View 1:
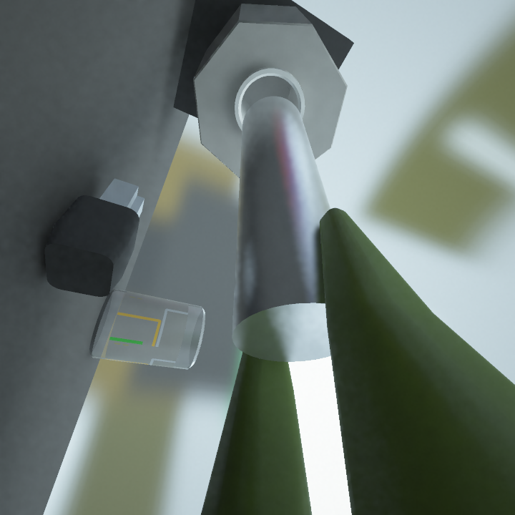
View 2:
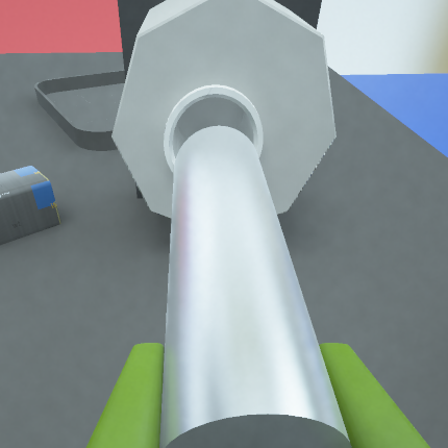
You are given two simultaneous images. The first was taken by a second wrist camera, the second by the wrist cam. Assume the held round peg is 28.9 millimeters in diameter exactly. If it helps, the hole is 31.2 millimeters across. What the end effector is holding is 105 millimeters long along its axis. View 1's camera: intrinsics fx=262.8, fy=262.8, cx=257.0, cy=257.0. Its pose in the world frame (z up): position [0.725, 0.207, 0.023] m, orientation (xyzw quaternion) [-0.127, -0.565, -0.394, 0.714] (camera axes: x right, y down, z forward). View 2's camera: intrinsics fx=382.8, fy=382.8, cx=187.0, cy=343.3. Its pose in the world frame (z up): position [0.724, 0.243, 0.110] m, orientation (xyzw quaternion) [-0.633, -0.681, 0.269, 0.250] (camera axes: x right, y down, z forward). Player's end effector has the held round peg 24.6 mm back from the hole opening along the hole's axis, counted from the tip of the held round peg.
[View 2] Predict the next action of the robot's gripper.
It's lined up and straight, so push it straight in.
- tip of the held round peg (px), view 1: (272, 129)
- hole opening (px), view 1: (269, 110)
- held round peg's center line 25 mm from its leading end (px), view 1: (275, 155)
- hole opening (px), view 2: (213, 145)
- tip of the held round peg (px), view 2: (216, 172)
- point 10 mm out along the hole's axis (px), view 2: (214, 155)
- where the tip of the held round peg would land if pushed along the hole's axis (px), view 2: (213, 145)
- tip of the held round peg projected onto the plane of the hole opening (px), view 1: (269, 110)
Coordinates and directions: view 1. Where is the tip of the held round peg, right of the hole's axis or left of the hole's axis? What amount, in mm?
0.0 mm
